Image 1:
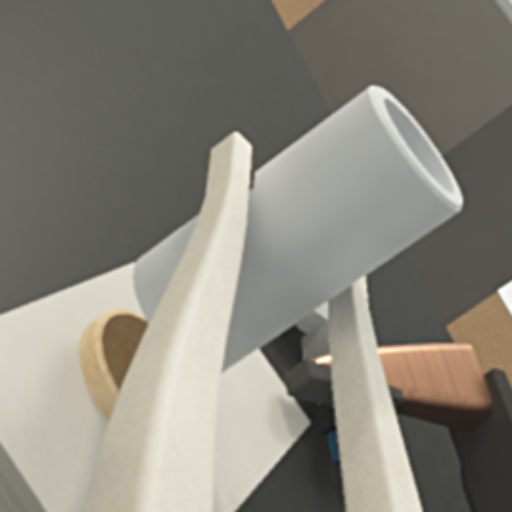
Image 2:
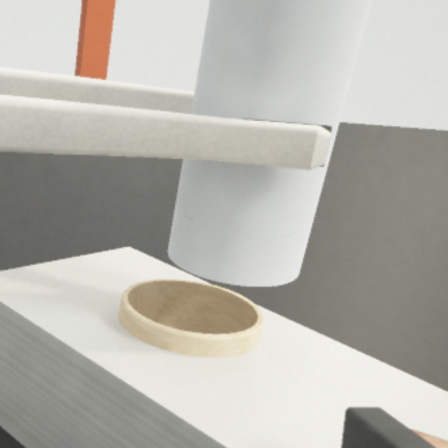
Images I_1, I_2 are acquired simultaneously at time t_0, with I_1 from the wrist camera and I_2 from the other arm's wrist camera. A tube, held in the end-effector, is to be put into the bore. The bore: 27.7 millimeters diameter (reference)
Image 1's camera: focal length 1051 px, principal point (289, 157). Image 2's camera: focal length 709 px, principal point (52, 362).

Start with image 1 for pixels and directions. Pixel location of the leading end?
(181, 315)
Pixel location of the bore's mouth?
(154, 374)
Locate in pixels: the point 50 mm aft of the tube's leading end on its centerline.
(391, 165)
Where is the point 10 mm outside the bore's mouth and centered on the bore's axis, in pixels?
(193, 346)
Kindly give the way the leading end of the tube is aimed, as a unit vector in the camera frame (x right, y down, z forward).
[-0.77, 0.57, 0.27]
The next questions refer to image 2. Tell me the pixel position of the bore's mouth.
(192, 305)
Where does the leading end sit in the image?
(232, 260)
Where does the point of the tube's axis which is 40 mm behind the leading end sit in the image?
(277, 51)
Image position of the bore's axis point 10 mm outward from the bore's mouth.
(201, 260)
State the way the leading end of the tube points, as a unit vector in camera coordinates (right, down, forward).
[-0.08, 0.87, 0.49]
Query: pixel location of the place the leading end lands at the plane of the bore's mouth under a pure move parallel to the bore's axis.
(222, 305)
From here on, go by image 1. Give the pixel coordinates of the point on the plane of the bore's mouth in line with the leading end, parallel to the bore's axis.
(143, 343)
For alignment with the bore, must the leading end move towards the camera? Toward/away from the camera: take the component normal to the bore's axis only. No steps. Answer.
Yes
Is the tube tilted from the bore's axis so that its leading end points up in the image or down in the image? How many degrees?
Up, 1°
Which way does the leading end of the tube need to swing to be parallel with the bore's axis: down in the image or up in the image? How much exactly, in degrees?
Down, 1°
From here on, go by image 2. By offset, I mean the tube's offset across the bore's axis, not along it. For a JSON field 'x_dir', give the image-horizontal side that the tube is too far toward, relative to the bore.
right
